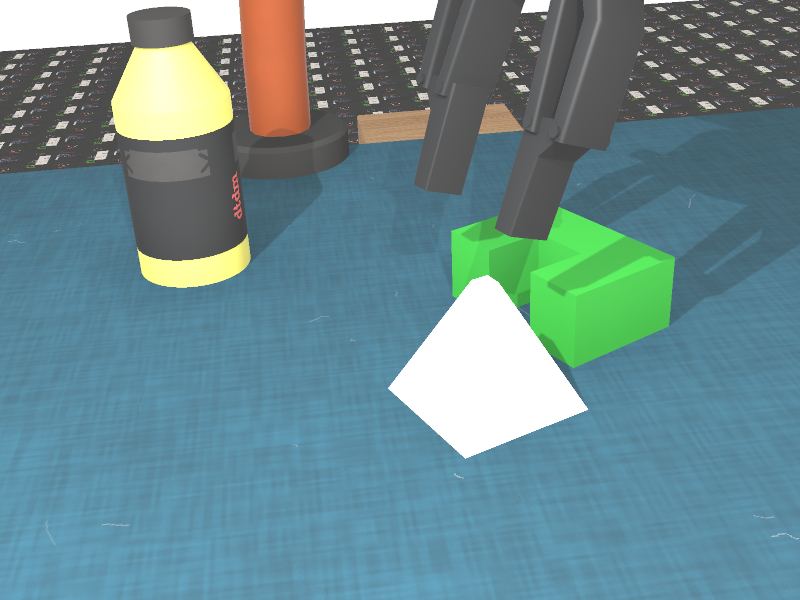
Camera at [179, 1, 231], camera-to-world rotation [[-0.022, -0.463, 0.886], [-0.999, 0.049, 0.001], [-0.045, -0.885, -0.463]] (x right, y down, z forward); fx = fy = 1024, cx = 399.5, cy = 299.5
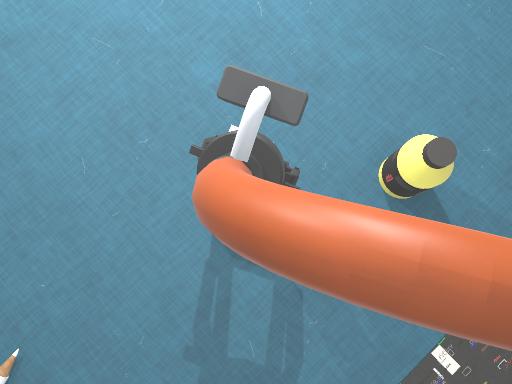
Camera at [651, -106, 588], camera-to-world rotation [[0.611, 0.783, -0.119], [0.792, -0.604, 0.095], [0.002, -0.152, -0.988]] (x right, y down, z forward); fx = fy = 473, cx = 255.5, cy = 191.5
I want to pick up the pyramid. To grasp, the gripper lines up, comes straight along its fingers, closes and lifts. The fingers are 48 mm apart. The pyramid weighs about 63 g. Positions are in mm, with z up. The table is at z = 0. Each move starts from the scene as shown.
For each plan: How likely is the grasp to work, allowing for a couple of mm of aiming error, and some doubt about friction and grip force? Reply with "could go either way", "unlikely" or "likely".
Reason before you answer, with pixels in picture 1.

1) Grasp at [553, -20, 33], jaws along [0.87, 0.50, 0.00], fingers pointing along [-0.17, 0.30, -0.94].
Open fingertips: [419, 281] and [484, 325]
Their height above the table: 33 mm
Way in: a finger hits the pyramid at [490, 278].
Answer: unlikely

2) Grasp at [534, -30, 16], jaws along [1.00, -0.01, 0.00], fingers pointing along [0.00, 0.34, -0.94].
Open fingertips: [475, 333] and [484, 395]
Their height above the table: 16 mm
Way in: a finger hits the pyramid at [474, 367].
Answer: unlikely
